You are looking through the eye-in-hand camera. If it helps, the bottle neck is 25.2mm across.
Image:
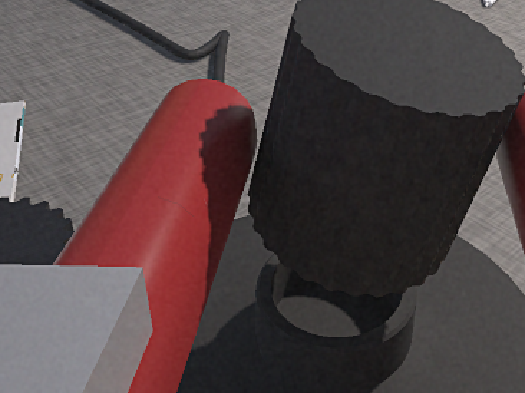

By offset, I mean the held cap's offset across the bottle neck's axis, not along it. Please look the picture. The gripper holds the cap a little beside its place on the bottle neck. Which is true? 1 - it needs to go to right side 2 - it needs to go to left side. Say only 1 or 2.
2
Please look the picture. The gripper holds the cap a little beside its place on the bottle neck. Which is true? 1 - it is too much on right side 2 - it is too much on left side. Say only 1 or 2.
1
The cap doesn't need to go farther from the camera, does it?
Yes, it does.
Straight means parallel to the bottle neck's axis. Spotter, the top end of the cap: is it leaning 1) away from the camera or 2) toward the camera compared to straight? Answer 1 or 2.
2
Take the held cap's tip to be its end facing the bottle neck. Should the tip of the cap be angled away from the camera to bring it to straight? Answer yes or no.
no
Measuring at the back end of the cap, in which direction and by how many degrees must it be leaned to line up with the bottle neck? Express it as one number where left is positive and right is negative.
+12°
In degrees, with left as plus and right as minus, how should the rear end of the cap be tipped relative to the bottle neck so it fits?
+12°
